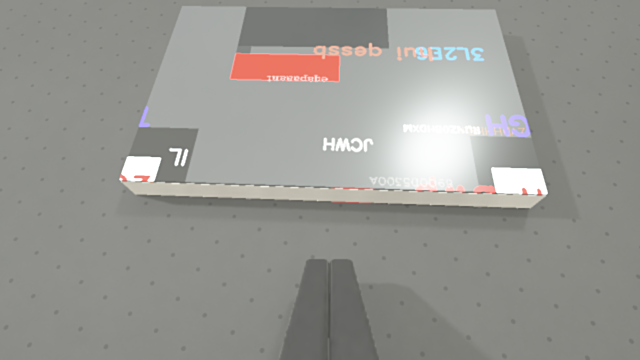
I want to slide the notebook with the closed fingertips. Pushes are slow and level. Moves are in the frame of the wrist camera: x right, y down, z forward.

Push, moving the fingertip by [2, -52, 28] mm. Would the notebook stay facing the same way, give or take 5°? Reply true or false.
true
